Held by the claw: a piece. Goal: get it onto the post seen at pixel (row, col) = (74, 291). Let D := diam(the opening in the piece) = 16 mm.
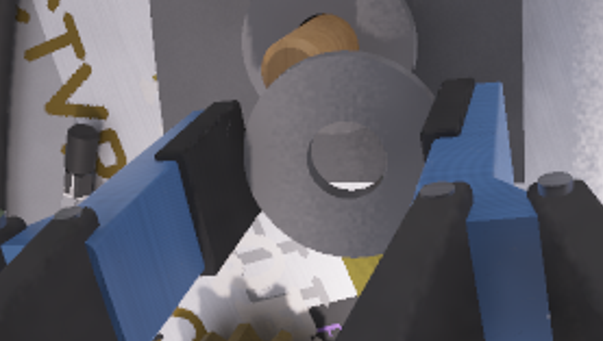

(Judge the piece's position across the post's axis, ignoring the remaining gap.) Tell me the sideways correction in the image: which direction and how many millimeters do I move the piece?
Left, 11.9 mm

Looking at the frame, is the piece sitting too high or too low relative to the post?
Too low

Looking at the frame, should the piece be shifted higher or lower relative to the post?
Higher

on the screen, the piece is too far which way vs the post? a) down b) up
a

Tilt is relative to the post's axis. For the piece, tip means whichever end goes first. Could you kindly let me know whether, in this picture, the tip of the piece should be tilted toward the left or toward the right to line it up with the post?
The tip should be tilted toward the right.

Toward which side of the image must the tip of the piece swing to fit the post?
Right

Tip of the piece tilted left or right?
Left
